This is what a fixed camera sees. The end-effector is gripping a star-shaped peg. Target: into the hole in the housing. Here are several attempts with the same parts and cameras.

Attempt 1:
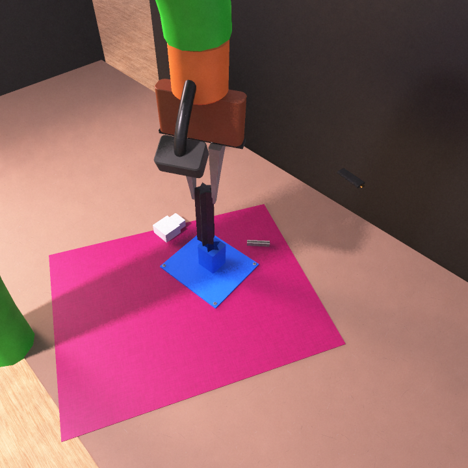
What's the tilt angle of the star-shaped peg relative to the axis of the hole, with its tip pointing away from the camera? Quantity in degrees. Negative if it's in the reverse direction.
-3
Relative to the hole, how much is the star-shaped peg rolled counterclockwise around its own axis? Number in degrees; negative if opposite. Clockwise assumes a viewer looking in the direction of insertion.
0
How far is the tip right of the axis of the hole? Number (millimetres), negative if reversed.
-8.4
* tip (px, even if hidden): [206, 240]
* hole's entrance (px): [211, 245]
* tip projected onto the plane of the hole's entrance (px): [206, 242]
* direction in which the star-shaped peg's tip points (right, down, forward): [-0.01, 0.70, 0.71]

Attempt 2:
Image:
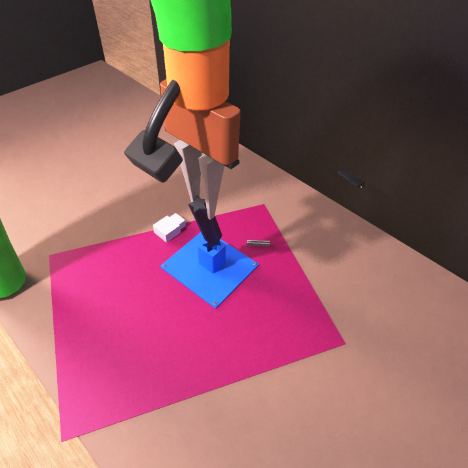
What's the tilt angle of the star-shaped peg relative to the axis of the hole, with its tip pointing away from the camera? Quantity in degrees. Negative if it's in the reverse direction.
12
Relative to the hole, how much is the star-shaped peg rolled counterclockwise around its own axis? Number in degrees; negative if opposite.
-2
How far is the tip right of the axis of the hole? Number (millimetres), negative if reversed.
4.8
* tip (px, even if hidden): [214, 240]
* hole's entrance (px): [211, 245]
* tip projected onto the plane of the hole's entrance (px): [214, 247]
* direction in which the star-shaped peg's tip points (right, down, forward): [0.16, 0.48, 0.86]

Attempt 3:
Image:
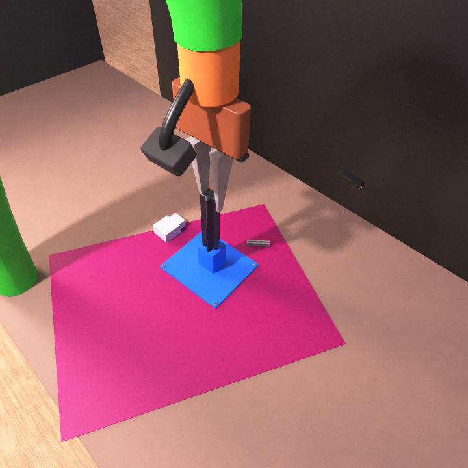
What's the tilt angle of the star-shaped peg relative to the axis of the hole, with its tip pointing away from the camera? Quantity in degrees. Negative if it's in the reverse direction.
0
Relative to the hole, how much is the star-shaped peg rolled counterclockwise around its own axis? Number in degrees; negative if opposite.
0
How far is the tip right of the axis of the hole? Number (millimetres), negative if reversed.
0.0
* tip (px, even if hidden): [211, 243]
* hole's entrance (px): [211, 245]
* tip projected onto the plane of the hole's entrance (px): [211, 245]
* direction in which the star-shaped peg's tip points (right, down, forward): [-0.02, 0.66, 0.75]

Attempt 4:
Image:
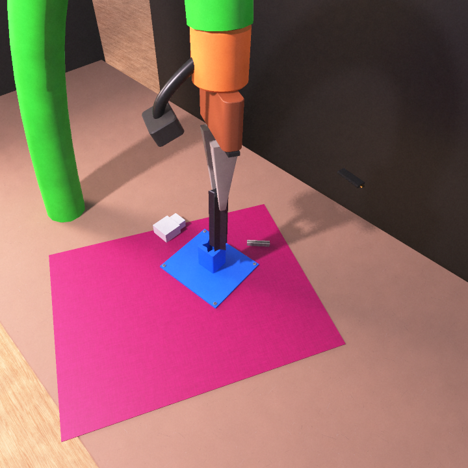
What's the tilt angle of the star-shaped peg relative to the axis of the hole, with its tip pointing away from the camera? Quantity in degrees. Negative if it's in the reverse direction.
-5
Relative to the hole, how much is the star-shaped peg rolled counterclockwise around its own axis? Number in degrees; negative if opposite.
-3
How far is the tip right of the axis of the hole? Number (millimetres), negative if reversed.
11.8
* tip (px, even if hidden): [218, 245]
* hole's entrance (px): [211, 245]
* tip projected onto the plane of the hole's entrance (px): [218, 250]
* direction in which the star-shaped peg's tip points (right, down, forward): [-0.02, 0.73, 0.69]

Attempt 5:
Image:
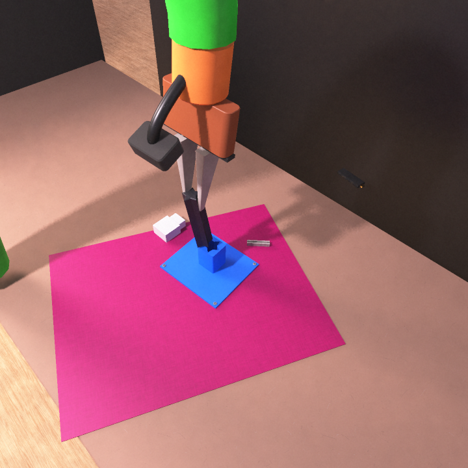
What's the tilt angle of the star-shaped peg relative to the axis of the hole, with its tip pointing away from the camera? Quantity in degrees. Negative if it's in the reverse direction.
1
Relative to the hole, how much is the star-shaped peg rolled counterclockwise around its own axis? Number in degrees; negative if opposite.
-17
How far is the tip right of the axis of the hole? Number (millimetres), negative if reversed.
-12.9
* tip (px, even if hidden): [203, 242]
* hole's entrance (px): [211, 245]
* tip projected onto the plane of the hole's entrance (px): [203, 243]
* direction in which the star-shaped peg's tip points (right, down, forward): [0.12, 0.64, 0.76]

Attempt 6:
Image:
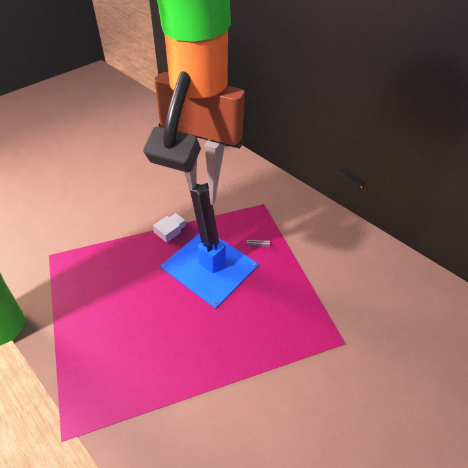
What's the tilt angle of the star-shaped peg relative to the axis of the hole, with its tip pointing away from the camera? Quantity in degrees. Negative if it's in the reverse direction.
-4
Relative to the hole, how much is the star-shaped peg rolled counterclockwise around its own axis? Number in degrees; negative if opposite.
17
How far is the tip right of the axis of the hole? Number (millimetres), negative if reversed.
-1.2
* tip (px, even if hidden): [210, 241]
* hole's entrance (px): [211, 245]
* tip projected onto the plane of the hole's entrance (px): [210, 246]
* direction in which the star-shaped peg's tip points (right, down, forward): [0.10, 0.71, 0.70]

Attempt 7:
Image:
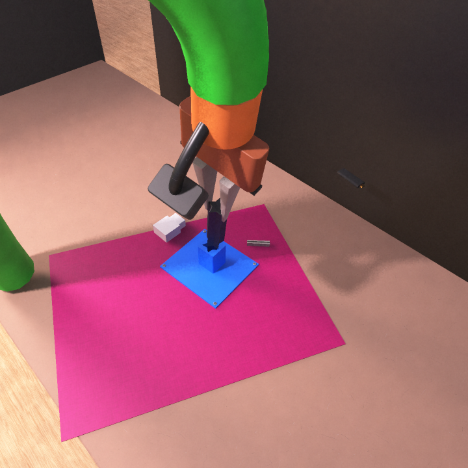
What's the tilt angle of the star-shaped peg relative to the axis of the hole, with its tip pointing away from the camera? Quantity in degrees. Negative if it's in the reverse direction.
15
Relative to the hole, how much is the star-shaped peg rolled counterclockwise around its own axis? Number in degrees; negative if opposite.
-27
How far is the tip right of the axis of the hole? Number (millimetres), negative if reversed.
5.0
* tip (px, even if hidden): [214, 241]
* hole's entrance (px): [211, 245]
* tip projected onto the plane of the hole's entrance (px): [214, 247]
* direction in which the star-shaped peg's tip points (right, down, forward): [-0.07, 0.45, 0.89]

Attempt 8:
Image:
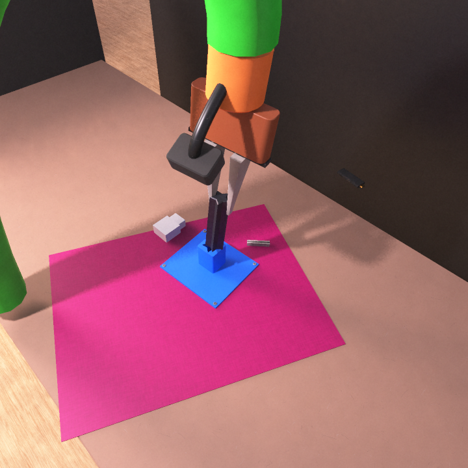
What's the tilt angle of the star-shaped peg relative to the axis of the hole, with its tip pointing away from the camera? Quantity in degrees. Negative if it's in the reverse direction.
2
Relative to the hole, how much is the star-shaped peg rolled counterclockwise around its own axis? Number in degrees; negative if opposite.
8
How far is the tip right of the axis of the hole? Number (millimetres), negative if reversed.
5.1
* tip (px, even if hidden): [214, 245]
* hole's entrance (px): [211, 245]
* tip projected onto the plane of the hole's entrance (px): [214, 249]
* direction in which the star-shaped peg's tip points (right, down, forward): [-0.10, 0.63, 0.77]
